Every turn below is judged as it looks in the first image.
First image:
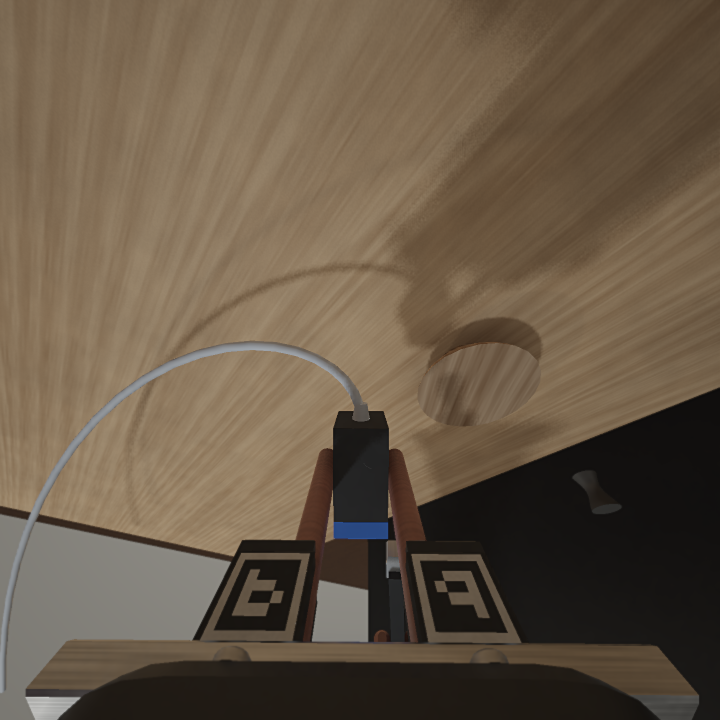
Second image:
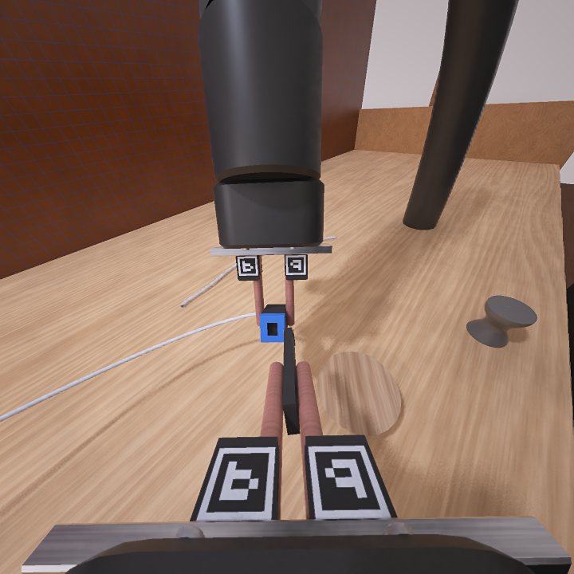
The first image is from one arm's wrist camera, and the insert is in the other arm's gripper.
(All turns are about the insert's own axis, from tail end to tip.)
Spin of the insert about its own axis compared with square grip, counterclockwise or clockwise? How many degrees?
clockwise, 6°
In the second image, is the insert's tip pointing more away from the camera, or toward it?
away
